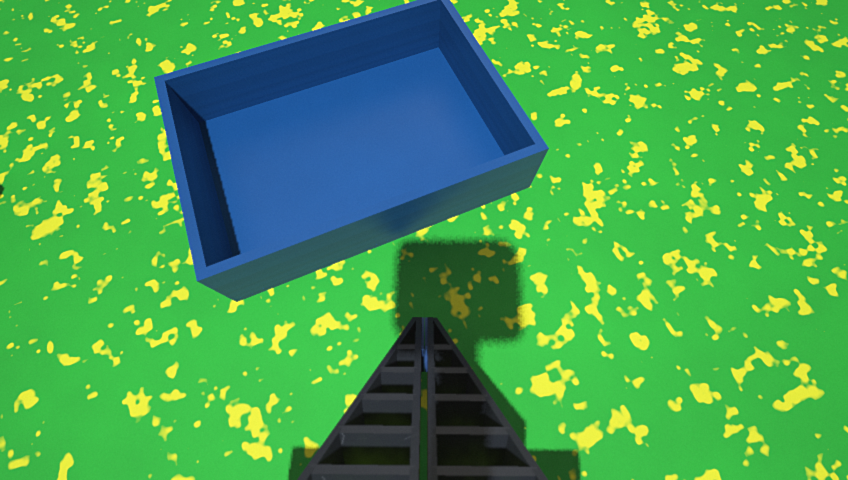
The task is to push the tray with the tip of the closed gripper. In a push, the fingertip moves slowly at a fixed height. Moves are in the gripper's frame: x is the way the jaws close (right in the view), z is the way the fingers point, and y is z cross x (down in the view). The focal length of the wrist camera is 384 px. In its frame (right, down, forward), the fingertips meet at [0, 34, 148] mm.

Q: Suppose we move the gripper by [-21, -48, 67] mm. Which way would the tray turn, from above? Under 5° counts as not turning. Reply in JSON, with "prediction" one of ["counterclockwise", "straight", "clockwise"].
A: {"prediction": "counterclockwise"}

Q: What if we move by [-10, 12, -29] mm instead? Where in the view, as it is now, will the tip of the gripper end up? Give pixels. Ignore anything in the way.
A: [394, 414]

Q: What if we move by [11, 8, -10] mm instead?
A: [453, 363]

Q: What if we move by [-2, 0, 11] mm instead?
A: [420, 309]

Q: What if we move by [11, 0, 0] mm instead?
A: [453, 328]
